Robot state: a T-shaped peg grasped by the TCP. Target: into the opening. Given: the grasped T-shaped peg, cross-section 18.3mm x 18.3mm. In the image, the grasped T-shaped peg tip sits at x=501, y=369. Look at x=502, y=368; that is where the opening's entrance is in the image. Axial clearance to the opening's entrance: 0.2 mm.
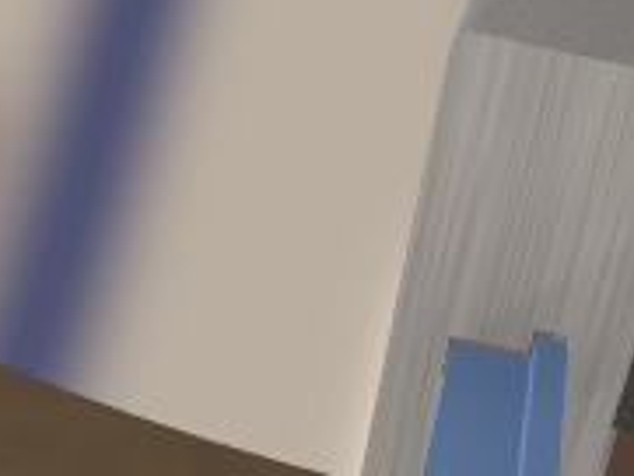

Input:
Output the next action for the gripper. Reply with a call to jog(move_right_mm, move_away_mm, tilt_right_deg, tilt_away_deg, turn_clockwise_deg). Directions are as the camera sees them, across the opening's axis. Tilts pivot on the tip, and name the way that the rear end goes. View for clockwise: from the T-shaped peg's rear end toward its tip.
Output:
jog(0.0, 0.0, 0, 0, -1)
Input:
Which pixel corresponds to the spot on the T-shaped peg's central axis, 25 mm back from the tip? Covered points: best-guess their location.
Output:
x=487, y=461
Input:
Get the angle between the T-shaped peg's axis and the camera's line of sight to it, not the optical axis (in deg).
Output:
37 degrees
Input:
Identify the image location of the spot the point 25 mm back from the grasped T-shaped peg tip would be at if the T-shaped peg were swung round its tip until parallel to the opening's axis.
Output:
x=487, y=461
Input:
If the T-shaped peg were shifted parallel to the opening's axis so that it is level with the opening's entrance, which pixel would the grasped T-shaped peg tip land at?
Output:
x=501, y=368
